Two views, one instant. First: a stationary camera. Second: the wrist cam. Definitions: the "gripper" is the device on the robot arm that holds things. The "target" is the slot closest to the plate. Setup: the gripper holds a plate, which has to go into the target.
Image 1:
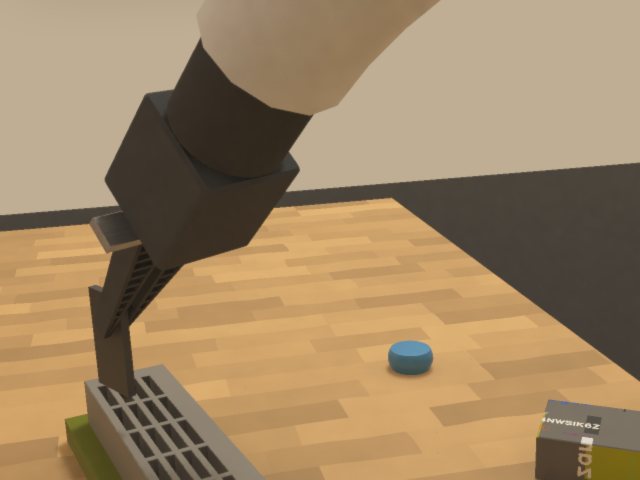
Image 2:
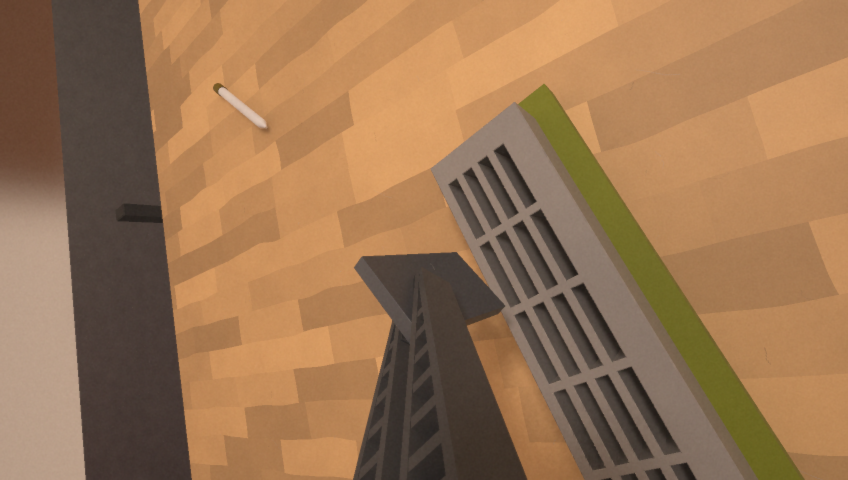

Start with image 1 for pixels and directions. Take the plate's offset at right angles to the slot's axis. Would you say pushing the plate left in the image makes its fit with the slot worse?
Yes

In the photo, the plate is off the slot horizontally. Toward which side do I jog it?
The right side

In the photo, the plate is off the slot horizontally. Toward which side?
The left side

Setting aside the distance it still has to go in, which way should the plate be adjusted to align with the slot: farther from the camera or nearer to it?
Farther

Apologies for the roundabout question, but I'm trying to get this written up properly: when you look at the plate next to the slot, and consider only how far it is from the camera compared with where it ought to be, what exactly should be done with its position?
Move it farther from the camera

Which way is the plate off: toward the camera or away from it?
Toward the camera, 1.8 mm.

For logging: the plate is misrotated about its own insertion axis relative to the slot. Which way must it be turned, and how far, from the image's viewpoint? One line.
clockwise 17 degrees

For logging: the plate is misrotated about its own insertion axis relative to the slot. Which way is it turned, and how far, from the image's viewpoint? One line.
counterclockwise 17 degrees
